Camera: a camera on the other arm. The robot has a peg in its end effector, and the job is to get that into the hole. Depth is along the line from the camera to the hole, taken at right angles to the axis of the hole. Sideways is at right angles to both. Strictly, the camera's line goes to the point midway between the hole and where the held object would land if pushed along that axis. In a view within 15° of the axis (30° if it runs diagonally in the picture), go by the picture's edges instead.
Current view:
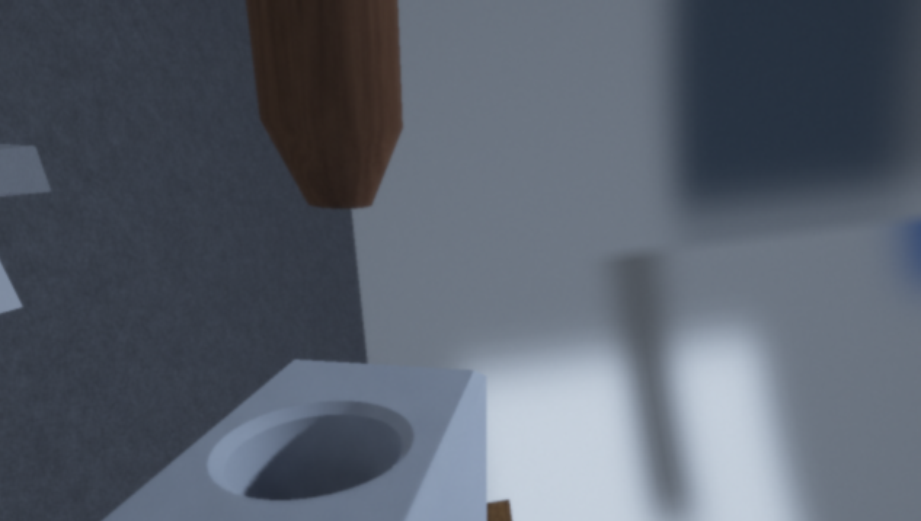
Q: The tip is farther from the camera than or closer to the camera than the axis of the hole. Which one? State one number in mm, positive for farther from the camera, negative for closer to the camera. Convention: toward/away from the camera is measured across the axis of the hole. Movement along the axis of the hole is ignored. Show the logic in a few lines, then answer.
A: Tip at (340, 204), hole at (316, 443)
Gap along the axis ≈ 29.6 mm
Pushed straight in, it lands at (358, 398)
Its miss has a component of 38.7 px farther from the camera
Scale that way ≈ 3.24 px/mm
Offset = 38.7 / 3.24 = 11.9 mm
=> 11.9
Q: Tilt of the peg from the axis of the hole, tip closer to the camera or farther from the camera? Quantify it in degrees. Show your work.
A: If it were straight, the peg would be seen about 81° from end-on
It's seen about 81° from end-on
Its rear end leans 81 - 81 = 0°
=> 0 degrees
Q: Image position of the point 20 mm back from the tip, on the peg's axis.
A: (327, 39)
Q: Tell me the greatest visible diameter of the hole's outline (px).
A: 183 px
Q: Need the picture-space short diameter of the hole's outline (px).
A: 82 px
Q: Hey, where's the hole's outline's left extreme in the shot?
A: (222, 457)
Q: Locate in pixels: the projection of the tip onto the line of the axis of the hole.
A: (288, 220)
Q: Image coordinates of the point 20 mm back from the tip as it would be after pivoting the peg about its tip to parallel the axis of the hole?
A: (325, 39)
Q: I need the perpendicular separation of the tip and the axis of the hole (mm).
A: 13.4 mm
